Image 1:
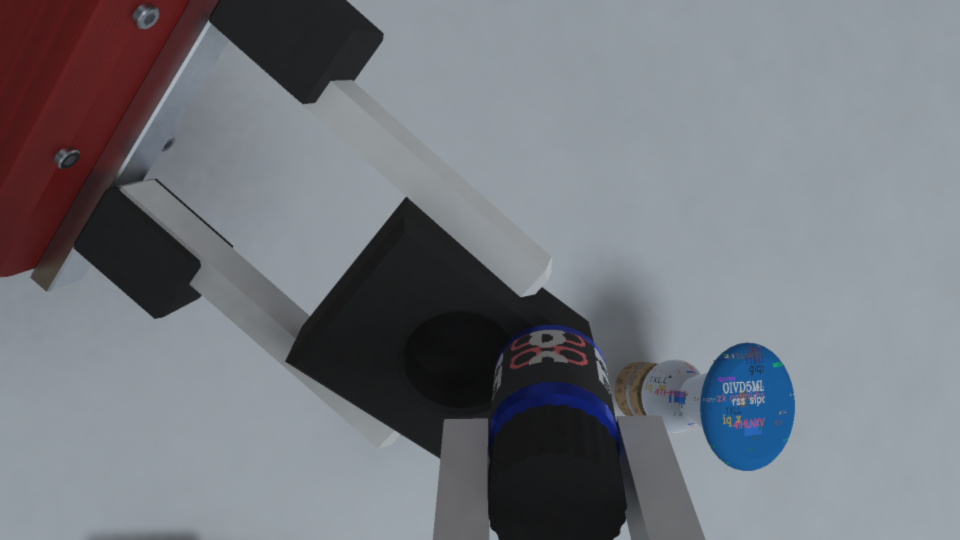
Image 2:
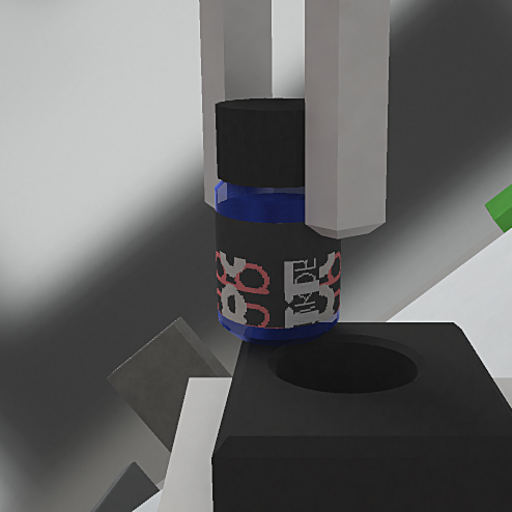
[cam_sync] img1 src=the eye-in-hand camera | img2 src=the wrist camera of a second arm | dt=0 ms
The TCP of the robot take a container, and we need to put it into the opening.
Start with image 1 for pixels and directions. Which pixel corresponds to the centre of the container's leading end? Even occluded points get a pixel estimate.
[550, 368]
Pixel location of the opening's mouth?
[459, 364]
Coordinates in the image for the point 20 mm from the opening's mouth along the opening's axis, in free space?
[455, 429]
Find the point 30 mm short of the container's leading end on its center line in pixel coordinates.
[554, 468]
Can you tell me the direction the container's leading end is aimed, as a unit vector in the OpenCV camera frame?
[0.08, -0.39, 0.92]
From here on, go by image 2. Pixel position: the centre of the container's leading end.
[279, 325]
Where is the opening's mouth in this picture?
[346, 360]
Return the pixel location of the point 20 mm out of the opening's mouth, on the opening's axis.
[347, 238]
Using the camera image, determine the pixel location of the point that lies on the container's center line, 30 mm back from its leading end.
[278, 160]
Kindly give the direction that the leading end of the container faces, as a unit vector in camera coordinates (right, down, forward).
[0.00, 0.96, 0.27]
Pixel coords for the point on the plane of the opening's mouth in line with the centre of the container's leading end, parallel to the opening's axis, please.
[279, 331]
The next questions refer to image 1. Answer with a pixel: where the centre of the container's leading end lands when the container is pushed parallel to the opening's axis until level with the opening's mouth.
[549, 365]
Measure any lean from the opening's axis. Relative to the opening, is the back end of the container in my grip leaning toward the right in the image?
No
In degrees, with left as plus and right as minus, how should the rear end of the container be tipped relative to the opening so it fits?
-3.4°
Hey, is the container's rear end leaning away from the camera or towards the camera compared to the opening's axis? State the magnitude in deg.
Towards, 2.7°
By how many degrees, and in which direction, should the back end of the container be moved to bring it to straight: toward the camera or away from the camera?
2.7°, away from the camera
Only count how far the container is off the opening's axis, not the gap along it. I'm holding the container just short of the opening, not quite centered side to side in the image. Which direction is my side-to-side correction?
Leftward.
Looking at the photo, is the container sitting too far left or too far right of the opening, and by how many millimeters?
Too far right, 18.0 mm
